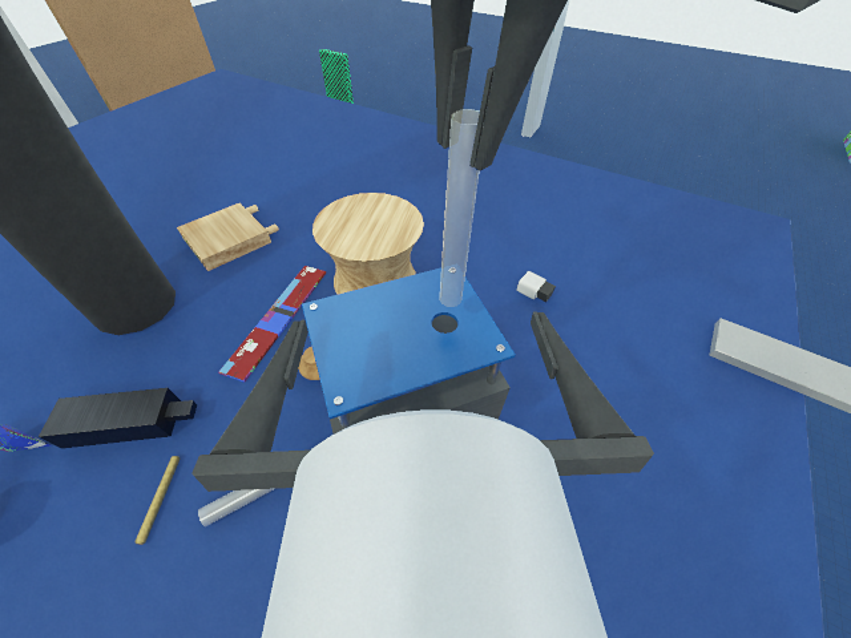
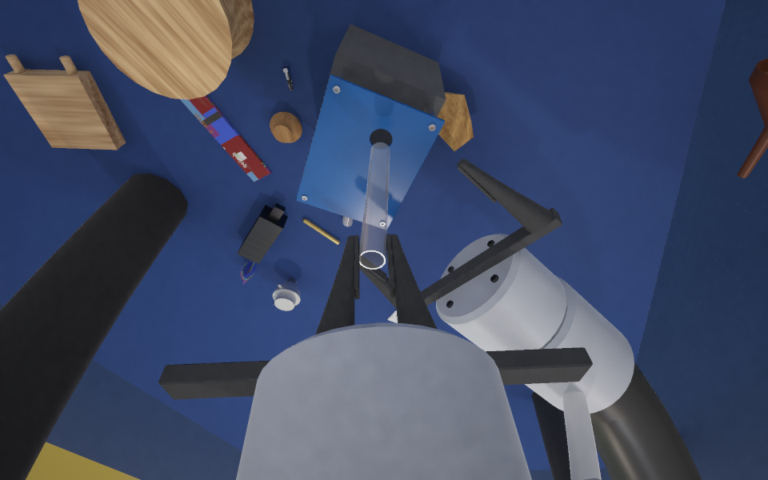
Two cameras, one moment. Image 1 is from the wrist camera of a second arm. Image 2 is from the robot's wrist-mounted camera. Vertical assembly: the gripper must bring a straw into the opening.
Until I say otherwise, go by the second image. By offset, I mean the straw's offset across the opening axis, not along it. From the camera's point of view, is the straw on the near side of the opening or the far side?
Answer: The near side.

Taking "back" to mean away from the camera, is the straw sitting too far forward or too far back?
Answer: too far forward

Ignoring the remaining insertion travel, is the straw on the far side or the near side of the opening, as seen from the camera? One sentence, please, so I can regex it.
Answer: It is on the near side.
